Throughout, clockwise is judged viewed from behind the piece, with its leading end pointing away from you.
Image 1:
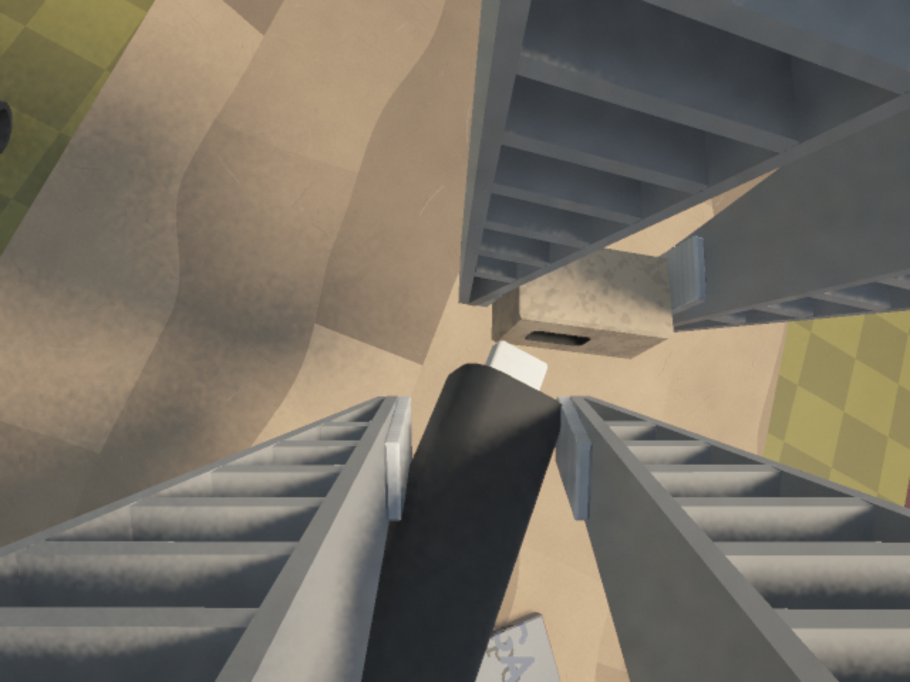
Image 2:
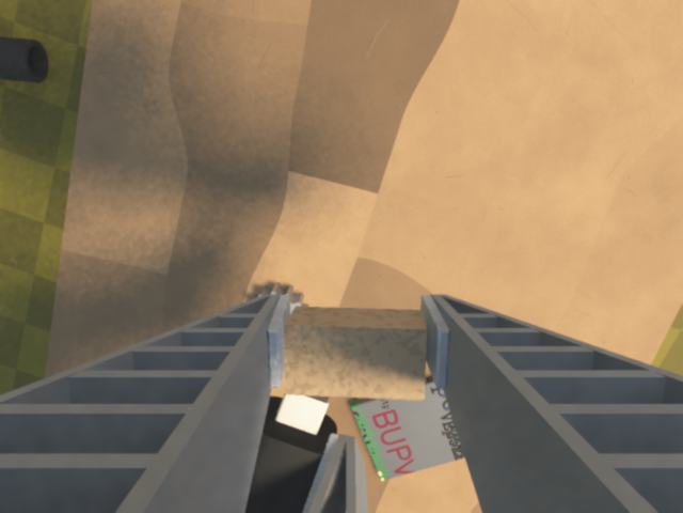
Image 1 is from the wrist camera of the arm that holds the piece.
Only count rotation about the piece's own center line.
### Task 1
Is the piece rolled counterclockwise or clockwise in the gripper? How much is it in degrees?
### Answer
22° clockwise
